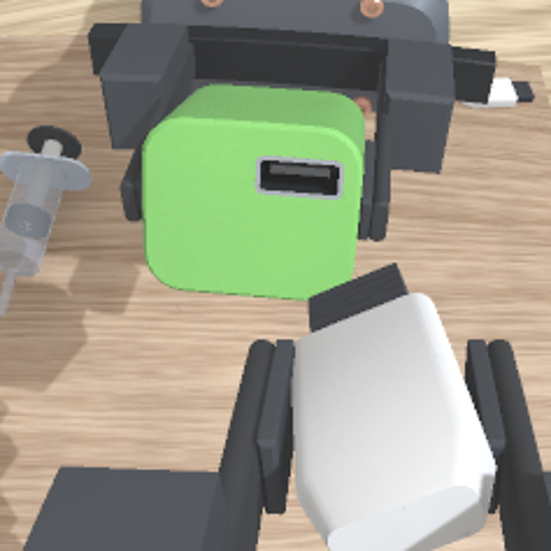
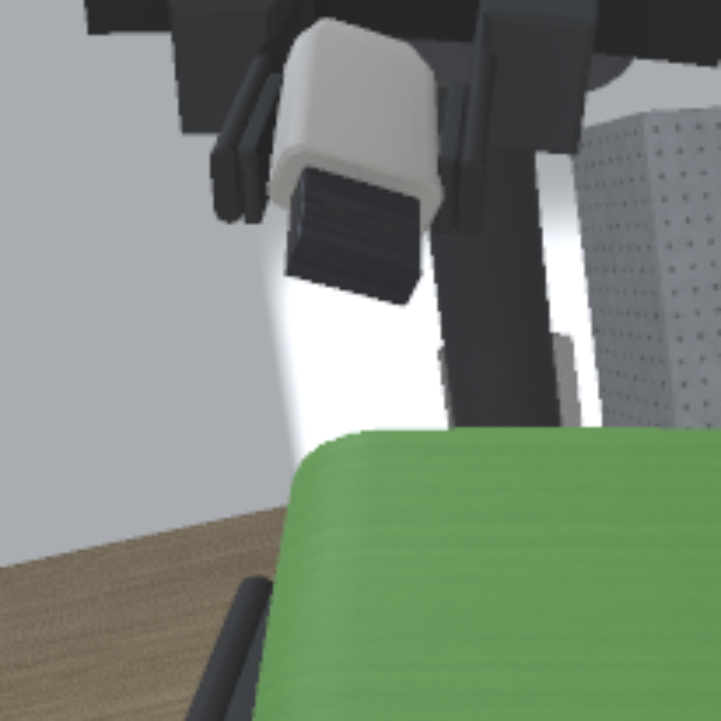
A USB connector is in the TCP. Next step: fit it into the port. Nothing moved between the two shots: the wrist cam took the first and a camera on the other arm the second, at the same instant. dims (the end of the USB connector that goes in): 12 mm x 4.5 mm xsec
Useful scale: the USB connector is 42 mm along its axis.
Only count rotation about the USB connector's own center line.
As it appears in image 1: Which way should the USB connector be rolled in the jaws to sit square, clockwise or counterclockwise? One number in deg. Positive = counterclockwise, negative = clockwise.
-21

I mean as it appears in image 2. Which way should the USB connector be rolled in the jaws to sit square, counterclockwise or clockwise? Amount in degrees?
Counterclockwise, 21°

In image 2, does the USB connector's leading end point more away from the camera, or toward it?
Toward

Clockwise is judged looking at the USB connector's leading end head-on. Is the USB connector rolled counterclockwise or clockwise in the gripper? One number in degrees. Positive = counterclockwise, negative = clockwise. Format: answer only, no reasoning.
-21
